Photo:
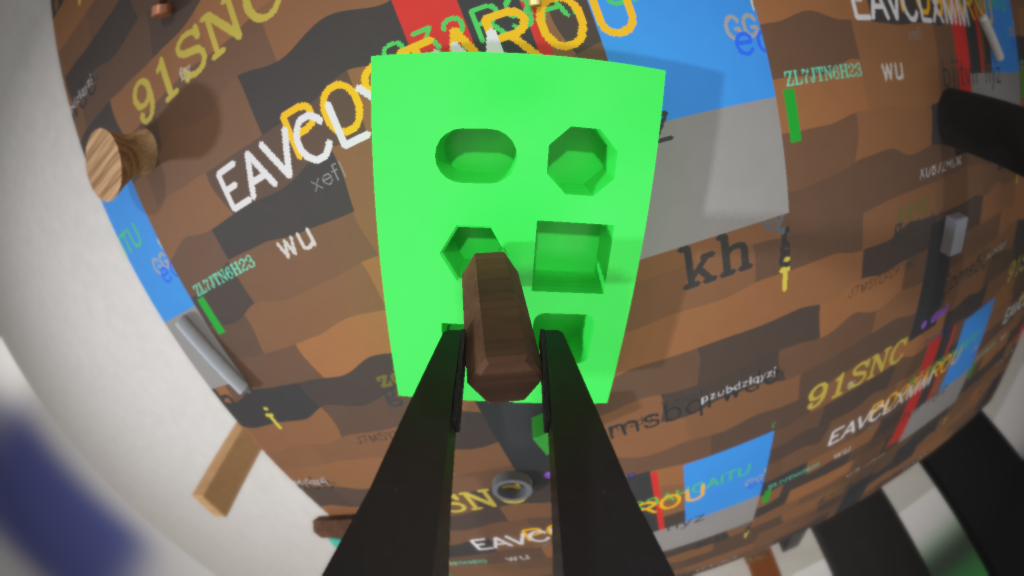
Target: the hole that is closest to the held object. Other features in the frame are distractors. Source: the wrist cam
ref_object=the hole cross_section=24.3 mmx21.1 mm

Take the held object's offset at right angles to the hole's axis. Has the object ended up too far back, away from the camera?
Yes

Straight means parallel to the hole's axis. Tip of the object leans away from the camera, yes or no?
No

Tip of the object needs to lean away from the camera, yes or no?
Yes

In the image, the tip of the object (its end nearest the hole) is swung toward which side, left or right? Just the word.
left

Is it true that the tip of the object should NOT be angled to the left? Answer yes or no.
yes

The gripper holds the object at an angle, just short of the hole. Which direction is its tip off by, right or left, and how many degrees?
Left, 8 degrees

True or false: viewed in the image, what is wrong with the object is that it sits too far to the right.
True

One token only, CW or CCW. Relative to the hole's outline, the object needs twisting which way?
CW

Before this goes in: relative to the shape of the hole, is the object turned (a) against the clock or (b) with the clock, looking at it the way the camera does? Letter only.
a
